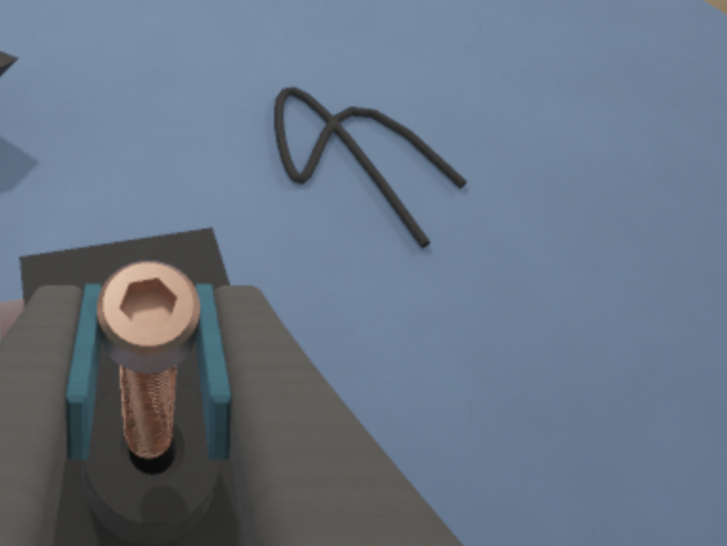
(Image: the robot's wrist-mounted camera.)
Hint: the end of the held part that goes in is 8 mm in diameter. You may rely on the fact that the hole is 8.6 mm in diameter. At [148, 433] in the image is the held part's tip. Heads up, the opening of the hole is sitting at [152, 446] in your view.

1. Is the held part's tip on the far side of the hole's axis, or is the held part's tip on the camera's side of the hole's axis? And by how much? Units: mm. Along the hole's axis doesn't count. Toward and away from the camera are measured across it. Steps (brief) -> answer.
Tip at [148, 433], hole at [152, 446]
Gap along the axis ≈ 10.5 mm
Pushed straight in, it lands at [146, 454]
Its miss has a component of 8.6 px towards the camera
Scale that way ≈ 5.94 px/mm
Offset = 8.6 / 5.94 = 1.4 mm
So: Camera's side, 1.4 mm

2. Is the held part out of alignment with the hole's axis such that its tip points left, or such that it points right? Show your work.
Tip at [148, 433]
30 mm back along its center line: [148, 355]
If it were straight, that would be at [157, 355]
The difference has a component of 8.7 px left
At about 7.43 px/mm, that's 8.7 / 7.43 = 1.2 mm
Its top leans asin(1.2 / 30) = 2° that way, so its tip points right
So: Right
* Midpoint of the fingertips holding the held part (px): [148, 308]
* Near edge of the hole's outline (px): [149, 472]
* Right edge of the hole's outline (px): [176, 450]
